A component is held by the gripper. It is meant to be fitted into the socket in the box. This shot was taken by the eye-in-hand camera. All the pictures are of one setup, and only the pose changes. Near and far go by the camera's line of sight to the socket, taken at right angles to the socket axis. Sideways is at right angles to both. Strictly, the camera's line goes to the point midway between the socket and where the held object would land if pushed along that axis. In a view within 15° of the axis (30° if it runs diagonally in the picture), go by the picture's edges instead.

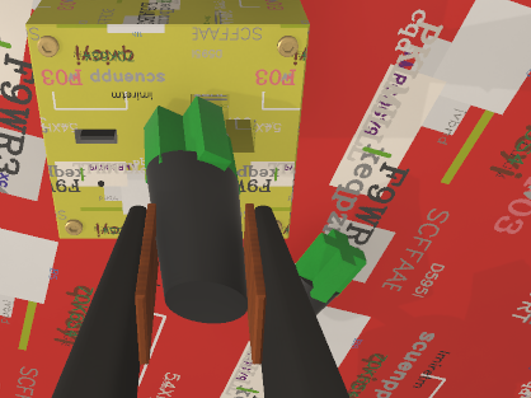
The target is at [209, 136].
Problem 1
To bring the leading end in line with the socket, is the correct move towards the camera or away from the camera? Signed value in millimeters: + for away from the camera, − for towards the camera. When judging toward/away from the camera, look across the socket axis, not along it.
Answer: 3.1
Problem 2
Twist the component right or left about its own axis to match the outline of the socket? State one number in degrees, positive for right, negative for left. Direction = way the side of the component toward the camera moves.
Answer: -31
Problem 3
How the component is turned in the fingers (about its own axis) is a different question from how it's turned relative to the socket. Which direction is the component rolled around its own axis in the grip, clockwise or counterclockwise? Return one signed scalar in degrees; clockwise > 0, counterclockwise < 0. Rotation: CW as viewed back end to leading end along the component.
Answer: 31
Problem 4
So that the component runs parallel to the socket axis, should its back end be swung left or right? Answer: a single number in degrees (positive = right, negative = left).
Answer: -5
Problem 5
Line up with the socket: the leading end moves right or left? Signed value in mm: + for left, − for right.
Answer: -6.3
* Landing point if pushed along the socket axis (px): [187, 126]

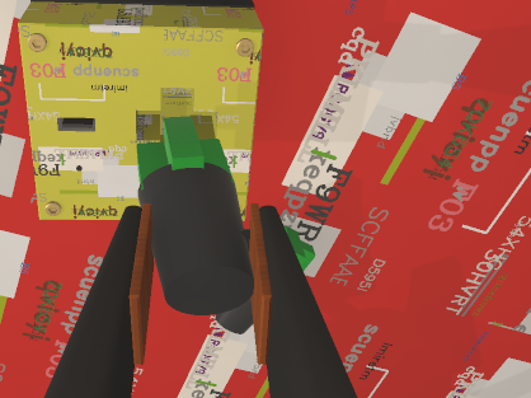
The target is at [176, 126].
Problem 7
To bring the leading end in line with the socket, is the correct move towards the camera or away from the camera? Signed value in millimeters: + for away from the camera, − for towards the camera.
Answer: 4.6
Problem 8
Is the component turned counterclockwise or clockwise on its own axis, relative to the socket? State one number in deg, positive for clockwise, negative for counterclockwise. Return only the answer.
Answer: -2
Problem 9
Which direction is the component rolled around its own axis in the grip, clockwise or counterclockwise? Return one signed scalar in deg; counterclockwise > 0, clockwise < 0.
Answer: 0
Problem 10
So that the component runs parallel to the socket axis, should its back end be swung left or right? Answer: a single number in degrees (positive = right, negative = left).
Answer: -5
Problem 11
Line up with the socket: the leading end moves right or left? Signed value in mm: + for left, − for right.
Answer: 0.0
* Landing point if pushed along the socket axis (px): [175, 113]

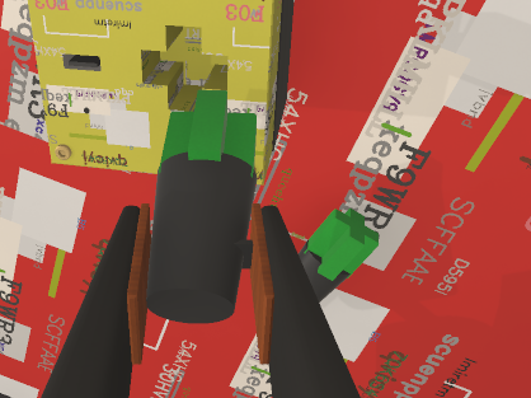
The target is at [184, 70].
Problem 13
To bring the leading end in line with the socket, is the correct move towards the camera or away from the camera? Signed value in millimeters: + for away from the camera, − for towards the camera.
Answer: -0.5
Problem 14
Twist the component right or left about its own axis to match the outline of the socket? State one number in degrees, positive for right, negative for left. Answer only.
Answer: 0
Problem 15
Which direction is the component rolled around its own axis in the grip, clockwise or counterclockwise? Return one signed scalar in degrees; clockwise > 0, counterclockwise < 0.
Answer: -3
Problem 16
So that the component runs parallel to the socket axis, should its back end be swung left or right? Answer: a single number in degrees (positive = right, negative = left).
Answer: -12
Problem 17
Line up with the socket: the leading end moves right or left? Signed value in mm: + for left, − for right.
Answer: 15.0
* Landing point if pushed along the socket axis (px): [226, 95]

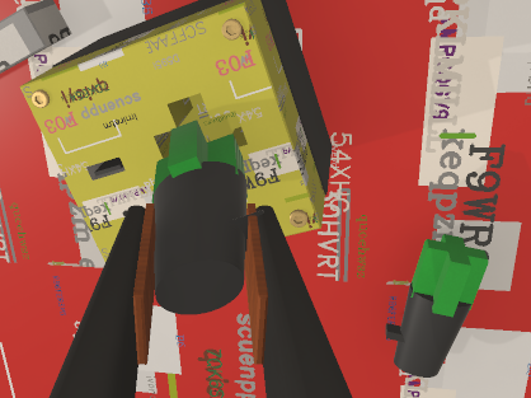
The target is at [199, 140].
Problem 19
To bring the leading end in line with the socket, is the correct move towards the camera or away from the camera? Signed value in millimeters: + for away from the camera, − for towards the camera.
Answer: -2.3
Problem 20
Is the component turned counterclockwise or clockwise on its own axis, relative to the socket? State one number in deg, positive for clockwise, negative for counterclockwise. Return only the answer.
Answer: 0
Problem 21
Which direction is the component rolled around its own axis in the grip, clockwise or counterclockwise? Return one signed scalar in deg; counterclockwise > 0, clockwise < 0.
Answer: 22
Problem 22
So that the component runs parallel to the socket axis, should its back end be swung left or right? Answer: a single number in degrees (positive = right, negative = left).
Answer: -13
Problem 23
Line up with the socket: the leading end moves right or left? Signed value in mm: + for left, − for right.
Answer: 2.7
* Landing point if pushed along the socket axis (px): [203, 151]

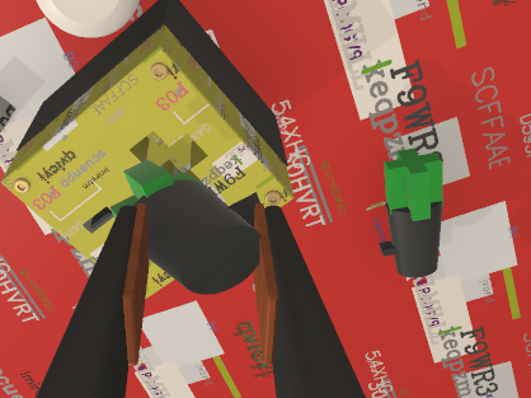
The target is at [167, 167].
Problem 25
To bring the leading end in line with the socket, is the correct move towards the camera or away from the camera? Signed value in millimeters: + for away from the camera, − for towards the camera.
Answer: 3.9
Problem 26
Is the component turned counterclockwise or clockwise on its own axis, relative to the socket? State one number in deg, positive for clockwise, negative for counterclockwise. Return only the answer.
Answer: 20
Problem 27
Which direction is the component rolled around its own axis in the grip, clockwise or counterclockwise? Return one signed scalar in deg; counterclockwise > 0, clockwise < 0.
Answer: 23
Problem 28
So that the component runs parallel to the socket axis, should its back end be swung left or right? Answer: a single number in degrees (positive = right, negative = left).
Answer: -16
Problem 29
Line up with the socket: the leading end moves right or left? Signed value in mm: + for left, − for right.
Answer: -4.3
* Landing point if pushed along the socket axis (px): [156, 156]

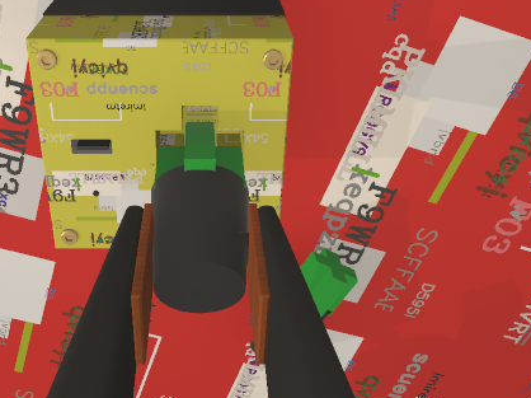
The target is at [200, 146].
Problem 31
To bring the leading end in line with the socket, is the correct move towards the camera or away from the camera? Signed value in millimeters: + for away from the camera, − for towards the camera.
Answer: 0.0
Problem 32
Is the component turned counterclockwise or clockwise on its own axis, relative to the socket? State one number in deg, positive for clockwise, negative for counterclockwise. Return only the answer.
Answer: 0
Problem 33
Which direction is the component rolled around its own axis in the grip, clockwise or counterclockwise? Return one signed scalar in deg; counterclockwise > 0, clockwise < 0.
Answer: 0
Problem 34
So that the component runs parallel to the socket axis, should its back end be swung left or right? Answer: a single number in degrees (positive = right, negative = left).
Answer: 0
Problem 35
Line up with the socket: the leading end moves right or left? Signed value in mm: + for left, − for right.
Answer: 0.0
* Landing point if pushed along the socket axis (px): [200, 146]

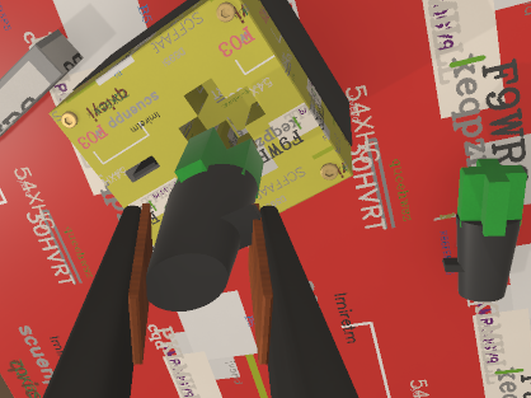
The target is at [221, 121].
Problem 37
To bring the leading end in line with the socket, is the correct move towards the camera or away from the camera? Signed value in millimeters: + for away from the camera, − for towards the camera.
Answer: -4.3
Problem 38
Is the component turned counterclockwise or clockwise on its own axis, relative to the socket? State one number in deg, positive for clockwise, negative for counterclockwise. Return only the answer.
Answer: 5
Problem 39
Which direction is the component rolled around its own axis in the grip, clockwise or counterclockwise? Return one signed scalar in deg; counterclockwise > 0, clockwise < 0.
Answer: 30
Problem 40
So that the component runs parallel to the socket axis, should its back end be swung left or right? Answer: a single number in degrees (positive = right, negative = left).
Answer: -1
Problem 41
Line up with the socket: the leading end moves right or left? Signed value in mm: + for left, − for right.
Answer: 5.0
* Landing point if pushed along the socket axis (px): [231, 138]
